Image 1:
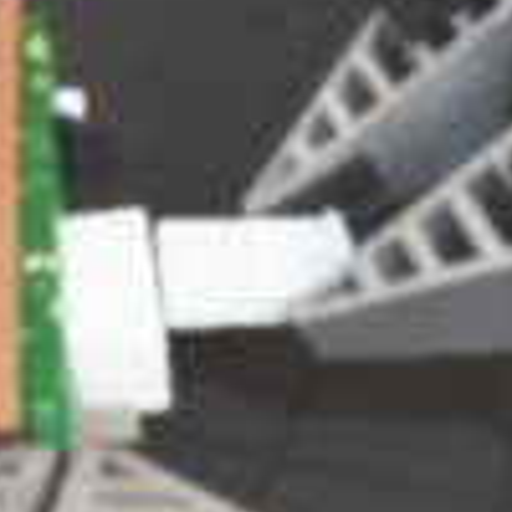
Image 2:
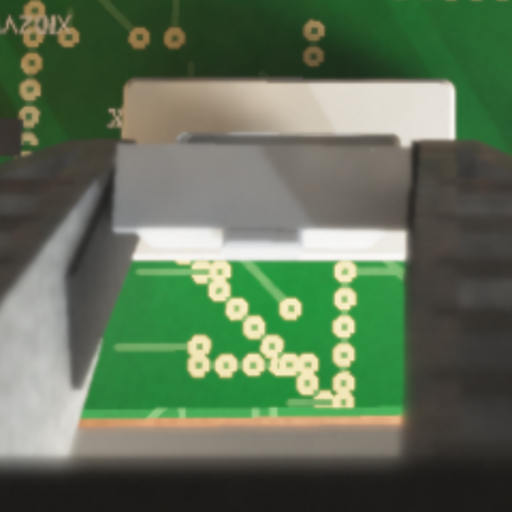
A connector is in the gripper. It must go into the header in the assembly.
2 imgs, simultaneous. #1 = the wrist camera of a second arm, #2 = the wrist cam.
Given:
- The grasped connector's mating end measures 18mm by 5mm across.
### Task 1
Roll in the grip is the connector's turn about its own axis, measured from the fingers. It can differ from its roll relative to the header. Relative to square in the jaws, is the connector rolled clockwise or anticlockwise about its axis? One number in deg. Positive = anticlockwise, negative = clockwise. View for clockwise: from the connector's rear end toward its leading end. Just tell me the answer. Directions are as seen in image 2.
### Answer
0
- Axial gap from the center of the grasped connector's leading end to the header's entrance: 0.13 cm
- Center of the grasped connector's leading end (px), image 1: (160, 272)
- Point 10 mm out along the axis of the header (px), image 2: (286, 166)
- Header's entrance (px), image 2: (288, 167)
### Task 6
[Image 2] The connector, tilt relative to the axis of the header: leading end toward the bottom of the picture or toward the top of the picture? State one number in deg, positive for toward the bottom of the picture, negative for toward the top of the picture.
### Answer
5
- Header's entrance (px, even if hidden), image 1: (155, 305)
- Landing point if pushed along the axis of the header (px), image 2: (262, 216)
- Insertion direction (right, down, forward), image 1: [-0.99, 0.12, -0.07]
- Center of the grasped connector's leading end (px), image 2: (262, 216)
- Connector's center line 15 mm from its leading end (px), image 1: (267, 269)
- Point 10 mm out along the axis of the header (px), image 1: (226, 296)
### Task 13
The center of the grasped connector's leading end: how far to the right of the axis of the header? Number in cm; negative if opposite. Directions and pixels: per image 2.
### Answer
-0.21
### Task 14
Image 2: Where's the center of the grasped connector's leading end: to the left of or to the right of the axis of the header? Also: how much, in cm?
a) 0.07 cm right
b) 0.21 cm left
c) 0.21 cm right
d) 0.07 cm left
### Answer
b
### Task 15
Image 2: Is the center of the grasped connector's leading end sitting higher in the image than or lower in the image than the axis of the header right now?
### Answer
Lower
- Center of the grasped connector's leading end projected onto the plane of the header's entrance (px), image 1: (151, 274)
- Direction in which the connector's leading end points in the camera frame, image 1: [-1.00, 0.02, -0.09]
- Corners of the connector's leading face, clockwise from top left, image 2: (152, 184), (372, 186), (371, 248), (149, 247)
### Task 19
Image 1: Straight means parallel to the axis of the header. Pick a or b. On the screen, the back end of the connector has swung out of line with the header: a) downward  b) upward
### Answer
a
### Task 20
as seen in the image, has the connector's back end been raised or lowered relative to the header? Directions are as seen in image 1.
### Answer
it's been lowered.
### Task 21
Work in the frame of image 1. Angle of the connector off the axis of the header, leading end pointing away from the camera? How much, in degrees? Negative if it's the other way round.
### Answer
-2
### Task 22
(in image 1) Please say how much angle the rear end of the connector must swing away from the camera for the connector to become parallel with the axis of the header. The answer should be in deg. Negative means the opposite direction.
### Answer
-2
